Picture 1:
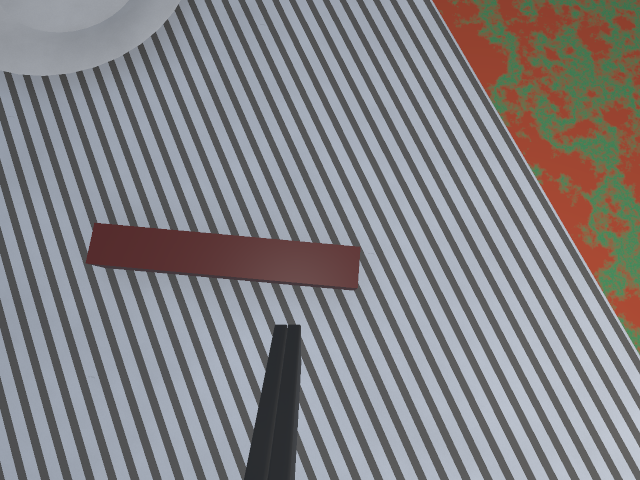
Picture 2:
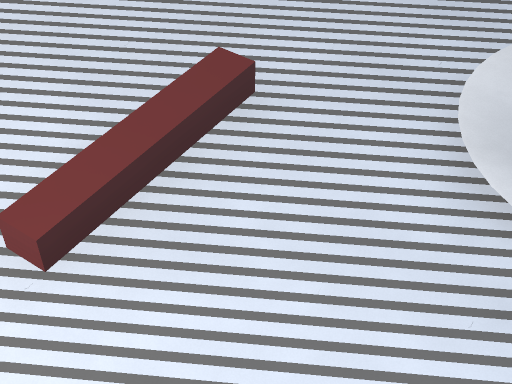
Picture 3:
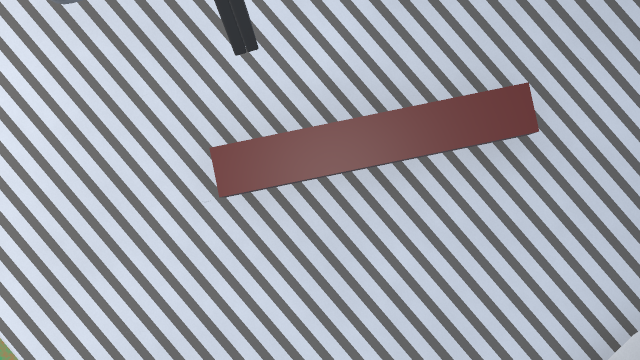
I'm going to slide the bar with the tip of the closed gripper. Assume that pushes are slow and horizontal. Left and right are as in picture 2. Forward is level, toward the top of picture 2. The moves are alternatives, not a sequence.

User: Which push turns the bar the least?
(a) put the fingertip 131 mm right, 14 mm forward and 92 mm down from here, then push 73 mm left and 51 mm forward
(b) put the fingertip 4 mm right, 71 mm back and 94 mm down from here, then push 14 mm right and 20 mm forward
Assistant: (b)

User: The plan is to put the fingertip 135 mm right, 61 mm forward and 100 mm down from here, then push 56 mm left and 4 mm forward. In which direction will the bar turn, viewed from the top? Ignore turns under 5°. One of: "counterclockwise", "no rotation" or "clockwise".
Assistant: counterclockwise

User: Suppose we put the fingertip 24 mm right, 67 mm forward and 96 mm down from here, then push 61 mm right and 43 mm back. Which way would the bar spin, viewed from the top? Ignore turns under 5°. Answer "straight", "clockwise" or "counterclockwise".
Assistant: clockwise

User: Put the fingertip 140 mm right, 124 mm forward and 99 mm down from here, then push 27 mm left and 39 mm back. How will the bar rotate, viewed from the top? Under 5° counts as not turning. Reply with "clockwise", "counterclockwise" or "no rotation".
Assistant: no rotation

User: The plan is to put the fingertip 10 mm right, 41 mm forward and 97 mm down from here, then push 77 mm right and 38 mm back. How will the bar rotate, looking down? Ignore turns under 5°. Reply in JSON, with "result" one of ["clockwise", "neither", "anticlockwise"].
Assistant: {"result": "anticlockwise"}

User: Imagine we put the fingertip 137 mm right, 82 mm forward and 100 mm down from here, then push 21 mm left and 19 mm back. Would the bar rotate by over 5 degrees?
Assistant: No

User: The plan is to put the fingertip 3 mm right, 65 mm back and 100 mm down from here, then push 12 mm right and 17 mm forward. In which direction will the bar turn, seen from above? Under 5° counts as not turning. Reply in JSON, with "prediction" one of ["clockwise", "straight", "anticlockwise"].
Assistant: {"prediction": "straight"}

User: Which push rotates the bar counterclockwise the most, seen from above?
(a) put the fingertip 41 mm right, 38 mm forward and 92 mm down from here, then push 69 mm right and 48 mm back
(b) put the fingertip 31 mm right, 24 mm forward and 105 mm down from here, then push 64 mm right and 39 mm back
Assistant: (b)

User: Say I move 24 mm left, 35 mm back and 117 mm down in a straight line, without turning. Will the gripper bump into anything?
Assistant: Yes.

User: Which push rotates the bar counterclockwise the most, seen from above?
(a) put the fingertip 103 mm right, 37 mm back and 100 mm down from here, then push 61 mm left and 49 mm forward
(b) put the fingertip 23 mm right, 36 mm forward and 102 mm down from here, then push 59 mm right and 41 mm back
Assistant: (b)
